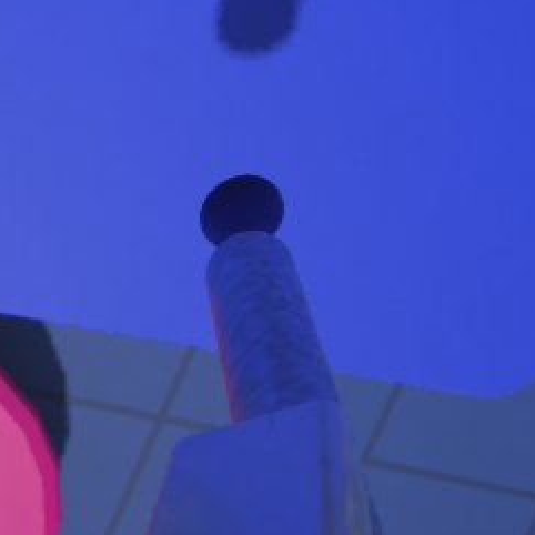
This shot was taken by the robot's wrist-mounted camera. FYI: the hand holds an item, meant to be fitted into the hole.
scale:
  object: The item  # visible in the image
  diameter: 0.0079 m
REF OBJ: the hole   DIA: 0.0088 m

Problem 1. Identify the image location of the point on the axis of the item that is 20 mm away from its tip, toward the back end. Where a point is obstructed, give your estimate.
(281, 397)
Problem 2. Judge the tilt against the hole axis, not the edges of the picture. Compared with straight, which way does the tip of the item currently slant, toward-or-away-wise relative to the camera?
Away from the camera
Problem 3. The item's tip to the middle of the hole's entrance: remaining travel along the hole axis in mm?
18.3 mm
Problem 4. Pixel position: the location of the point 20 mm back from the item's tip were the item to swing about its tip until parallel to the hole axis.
(303, 437)
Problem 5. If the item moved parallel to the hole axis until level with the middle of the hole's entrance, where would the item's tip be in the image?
(214, 164)
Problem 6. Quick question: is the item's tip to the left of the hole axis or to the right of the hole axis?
left
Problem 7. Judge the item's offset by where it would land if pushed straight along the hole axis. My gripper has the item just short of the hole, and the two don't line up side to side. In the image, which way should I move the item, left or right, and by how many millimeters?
Right, 1.1 mm
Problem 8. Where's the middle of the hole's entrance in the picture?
(242, 213)
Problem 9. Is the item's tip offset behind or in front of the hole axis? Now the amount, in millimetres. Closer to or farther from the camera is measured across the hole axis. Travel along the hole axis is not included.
in front, 6.4 mm
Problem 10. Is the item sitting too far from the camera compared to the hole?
No
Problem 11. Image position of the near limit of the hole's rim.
(230, 177)
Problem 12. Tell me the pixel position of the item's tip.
(250, 274)
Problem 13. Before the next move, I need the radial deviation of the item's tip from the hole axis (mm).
6.5 mm
